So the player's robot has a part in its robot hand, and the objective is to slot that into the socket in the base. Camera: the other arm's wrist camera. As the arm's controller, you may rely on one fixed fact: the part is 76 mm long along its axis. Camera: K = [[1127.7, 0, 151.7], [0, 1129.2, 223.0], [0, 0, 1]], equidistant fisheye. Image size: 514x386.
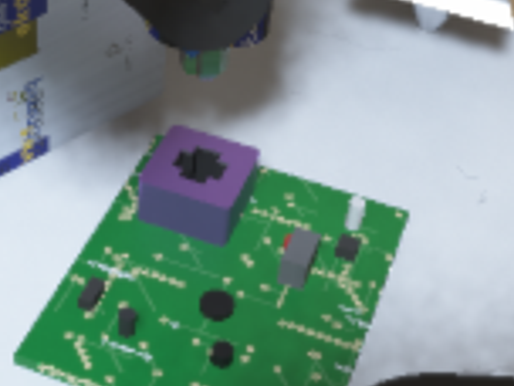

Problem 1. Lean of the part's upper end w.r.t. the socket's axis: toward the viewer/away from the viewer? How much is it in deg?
5° away

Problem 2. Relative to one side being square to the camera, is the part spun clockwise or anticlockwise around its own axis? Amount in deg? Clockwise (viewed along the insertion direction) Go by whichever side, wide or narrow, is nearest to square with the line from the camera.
Hard to tell from this view: somewhere between 0° and 29° anticlockwise. A closer look or another angle would help.

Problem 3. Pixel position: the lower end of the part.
(202, 69)

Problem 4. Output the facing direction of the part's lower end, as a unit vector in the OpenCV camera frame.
[-0.05, 0.77, 0.63]

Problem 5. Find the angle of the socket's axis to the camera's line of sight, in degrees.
49

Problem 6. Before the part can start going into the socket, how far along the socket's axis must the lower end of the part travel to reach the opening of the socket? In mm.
26.2 mm

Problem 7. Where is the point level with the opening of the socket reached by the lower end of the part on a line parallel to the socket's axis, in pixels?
(194, 162)

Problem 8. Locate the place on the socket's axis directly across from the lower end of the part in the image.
(209, 71)
